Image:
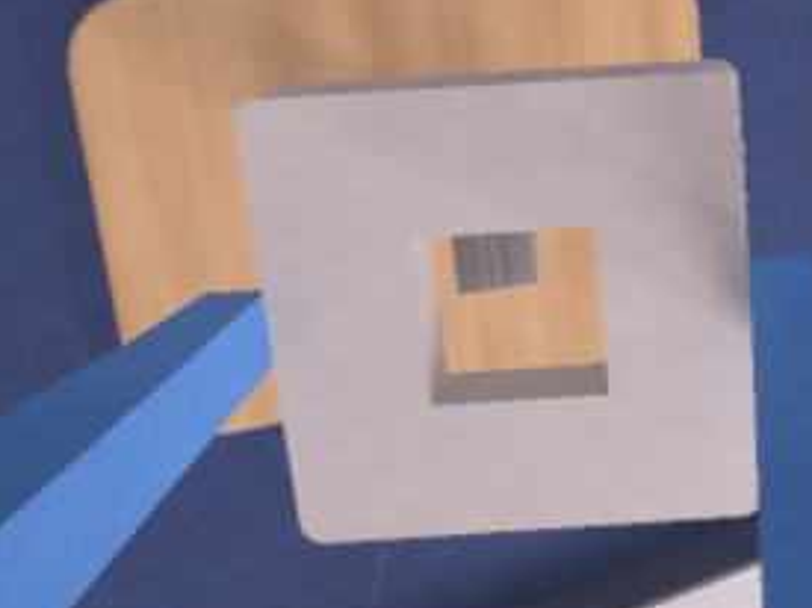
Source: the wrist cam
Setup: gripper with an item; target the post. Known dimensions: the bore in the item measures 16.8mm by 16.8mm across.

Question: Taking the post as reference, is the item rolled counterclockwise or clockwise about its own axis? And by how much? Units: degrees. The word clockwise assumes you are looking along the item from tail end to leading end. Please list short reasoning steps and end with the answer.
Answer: Across its leading end, its midline runs from (296, 304) to (749, 276)
Matched to the post, that would run from (296, 304) to (749, 276)
So it's rolled about 0°
Answer: 0°
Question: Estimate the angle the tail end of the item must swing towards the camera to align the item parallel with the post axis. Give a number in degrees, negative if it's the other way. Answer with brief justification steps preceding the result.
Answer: Leading end at (523, 290)
10 mm back along its center line: (495, 350)
If it were straight, that would be at (521, 346)
The difference has a component of 4.4 px away from the camera
At about 10.86 px/mm, that's 4.4 / 10.86 = 0.4 mm
Its tail end leans asin(0.4 / 10) = 2° that way, so its leading end points towards the camera
Answer: +2
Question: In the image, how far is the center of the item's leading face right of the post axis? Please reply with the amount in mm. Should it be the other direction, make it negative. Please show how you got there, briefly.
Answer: Leading end at (523, 290), post at (494, 252)
Gap along the axis ≈ 13.4 mm
Pushed straight on, it lands at (526, 232)
Its miss has a component of 30.0 px right
Scale that way ≈ 9.19 px/mm
Offset = 30.0 / 9.19 = 3.3 mm
Answer: +3.3
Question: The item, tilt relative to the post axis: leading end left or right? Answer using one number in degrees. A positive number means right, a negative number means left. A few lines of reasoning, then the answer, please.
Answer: Leading end at (523, 290)
10 mm back along its center line: (495, 350)
If it were straight, that would be at (521, 346)
The difference has a component of 25.6 px left
At about 12.03 px/mm, that's 25.6 / 12.03 = 2.1 mm
Its tail end leans asin(2.1 / 10) = 12° that way, so its leading end points right
Answer: +12
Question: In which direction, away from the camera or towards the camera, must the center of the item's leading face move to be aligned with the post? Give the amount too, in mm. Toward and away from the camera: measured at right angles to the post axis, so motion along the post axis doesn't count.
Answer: Away, 2.5 mm
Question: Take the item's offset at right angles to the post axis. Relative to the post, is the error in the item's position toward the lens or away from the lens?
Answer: Toward the lens
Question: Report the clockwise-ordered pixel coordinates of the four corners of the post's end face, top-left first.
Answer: (449, 222), (530, 210), (538, 282), (458, 295)
